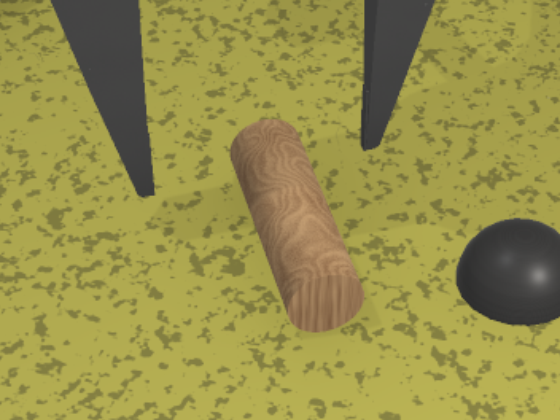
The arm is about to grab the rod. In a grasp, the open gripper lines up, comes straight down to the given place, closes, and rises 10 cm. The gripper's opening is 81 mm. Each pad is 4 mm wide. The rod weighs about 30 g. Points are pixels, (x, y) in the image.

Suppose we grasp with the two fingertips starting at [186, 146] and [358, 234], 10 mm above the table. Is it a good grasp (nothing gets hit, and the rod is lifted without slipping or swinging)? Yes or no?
Yes
